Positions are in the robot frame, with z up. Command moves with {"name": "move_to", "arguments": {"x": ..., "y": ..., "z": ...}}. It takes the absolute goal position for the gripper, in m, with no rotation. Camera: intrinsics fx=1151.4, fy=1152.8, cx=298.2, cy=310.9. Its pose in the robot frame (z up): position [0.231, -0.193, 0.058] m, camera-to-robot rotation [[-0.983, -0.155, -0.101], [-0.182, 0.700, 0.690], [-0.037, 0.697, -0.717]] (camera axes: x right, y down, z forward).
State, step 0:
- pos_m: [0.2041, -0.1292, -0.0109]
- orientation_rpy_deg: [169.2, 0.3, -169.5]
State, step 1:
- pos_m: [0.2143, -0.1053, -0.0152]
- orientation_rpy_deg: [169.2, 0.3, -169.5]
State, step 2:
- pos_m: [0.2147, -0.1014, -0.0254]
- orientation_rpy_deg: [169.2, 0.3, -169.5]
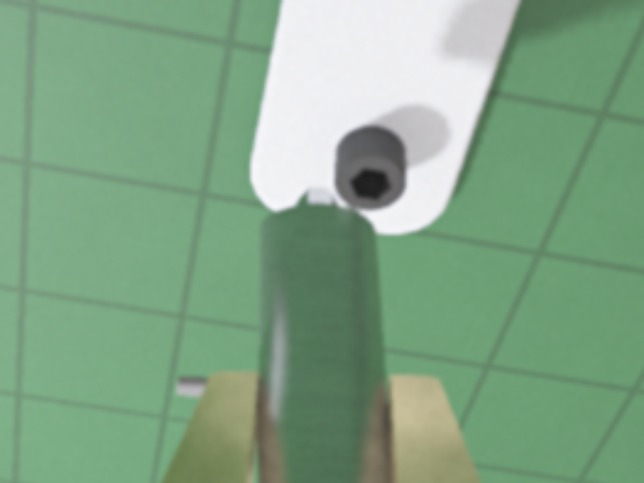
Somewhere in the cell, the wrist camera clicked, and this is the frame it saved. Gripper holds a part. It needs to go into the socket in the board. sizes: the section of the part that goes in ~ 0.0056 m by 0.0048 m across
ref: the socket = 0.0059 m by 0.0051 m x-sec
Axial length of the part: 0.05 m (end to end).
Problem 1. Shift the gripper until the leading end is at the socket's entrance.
{"name": "move_to", "arguments": {"x": 0.2068, "y": -0.0963, "z": -0.0365}}

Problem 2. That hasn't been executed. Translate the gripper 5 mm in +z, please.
{"name": "move_to", "arguments": {"x": 0.2147, "y": -0.1014, "z": -0.0204}}
